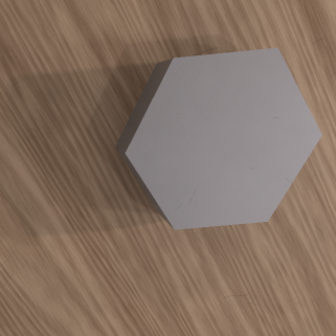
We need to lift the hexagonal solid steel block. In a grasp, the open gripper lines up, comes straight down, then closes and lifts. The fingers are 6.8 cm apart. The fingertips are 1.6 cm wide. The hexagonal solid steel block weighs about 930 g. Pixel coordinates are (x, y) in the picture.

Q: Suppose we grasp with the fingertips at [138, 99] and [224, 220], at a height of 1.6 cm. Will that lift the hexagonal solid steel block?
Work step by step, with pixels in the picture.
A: Way in: a finger hits the hexagonal solid steel block at [159, 84].
Answer: No
